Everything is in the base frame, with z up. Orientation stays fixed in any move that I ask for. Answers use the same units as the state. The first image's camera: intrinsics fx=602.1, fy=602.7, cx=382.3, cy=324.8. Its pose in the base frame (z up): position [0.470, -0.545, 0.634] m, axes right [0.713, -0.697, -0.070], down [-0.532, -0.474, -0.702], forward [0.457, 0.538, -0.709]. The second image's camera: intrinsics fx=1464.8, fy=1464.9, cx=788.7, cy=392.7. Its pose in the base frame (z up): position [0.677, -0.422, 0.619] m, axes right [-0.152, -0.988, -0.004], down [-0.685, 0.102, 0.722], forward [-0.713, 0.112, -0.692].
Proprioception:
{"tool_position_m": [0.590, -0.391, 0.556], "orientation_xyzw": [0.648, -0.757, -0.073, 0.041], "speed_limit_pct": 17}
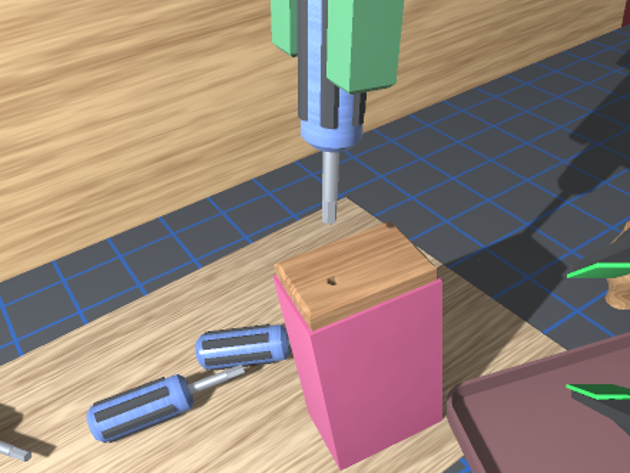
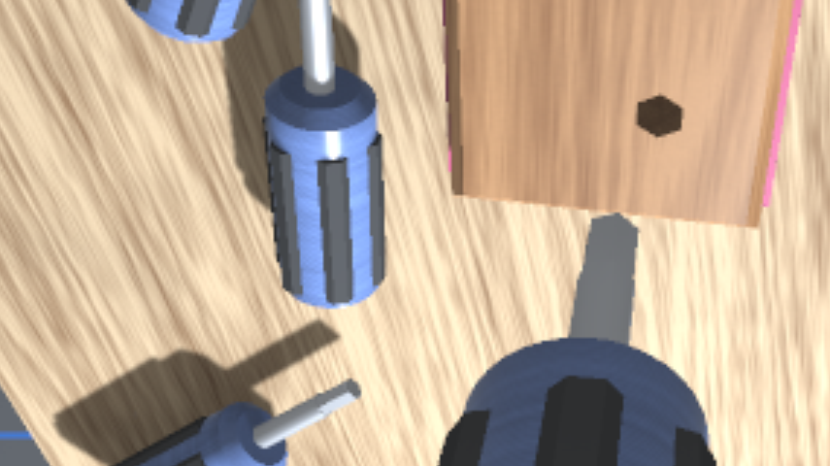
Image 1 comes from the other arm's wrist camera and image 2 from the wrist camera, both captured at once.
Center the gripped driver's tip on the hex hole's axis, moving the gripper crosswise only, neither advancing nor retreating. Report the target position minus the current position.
[-0.004, -0.002, 0.000]
